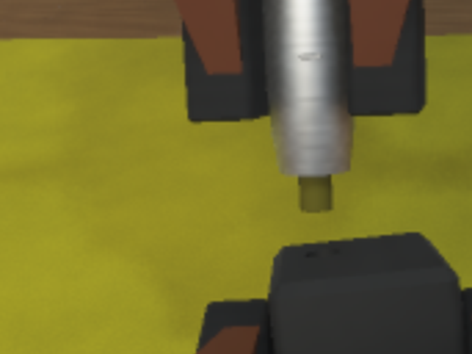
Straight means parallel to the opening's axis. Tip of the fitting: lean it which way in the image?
Right
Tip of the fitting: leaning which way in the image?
Left
